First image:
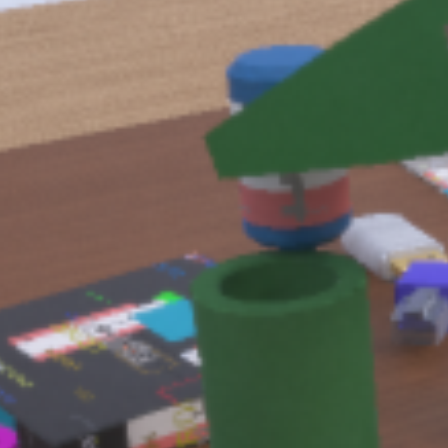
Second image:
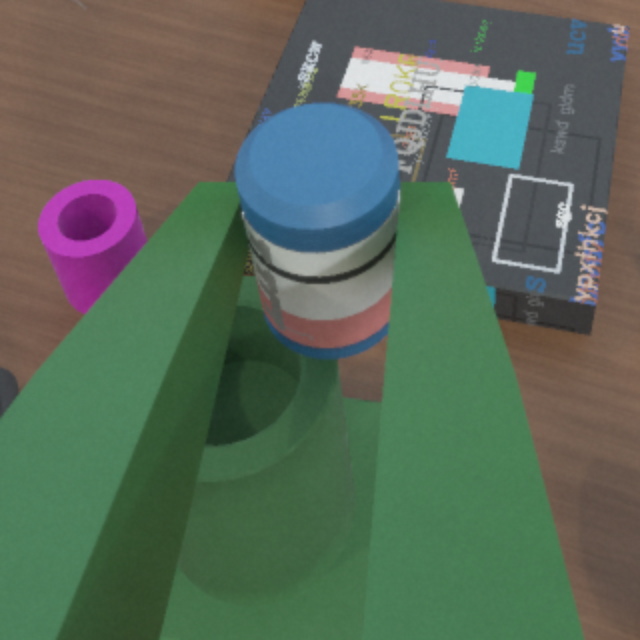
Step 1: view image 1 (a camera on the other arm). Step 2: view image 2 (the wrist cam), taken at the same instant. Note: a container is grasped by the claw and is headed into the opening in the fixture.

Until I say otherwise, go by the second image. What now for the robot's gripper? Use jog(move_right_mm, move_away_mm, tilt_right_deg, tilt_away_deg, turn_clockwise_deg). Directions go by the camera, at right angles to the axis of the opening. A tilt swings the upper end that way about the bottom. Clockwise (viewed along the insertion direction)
jog(-16.9, -5.1, 0, 0, 0)
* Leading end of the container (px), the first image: [298, 235]
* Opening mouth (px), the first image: [278, 278]
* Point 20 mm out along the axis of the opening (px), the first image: [267, 170]
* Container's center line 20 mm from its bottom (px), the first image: [288, 131]
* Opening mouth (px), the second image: [223, 369]
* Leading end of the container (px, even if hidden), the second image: [334, 303]
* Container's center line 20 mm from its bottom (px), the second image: [324, 220]
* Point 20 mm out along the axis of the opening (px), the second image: [201, 290]
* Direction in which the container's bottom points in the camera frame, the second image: [0.00, 0.71, 0.71]
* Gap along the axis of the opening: 1.8 mm
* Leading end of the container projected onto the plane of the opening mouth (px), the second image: [335, 310]
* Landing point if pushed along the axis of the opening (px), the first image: [299, 244]

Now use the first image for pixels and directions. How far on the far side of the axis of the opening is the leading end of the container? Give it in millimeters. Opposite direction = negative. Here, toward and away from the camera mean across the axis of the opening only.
17.1

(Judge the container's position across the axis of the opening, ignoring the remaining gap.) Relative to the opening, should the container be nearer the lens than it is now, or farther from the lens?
Nearer

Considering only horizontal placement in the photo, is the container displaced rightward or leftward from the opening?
It's displaced rightward.
